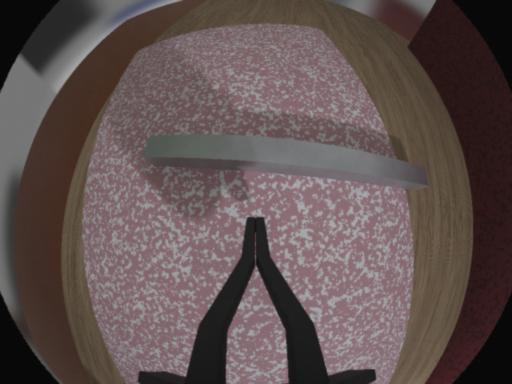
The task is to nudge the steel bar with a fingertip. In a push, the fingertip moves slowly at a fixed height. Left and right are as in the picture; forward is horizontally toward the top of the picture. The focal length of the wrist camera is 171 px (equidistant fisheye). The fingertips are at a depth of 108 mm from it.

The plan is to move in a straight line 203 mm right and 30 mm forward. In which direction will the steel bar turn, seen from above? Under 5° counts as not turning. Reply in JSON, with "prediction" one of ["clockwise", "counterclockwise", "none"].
{"prediction": "none"}

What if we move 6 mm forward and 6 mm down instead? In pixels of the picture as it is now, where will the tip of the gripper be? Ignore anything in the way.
(255, 215)
